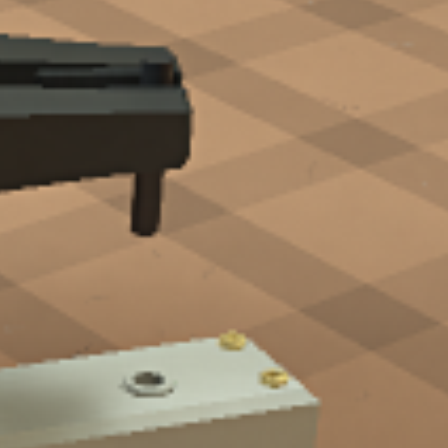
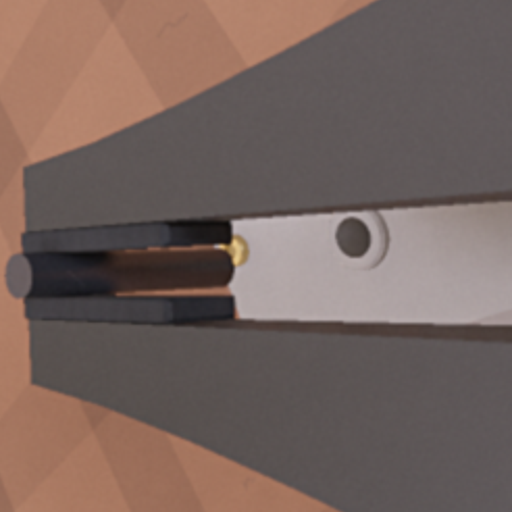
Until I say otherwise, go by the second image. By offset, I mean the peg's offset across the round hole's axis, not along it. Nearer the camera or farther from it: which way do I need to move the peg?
Farther from it.

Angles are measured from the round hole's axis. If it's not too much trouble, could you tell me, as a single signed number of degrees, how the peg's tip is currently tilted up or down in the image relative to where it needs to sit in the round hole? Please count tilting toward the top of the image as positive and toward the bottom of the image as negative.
-7°

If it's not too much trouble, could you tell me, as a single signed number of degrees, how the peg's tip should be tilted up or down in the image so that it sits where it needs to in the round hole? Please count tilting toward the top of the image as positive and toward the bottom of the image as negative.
+7°
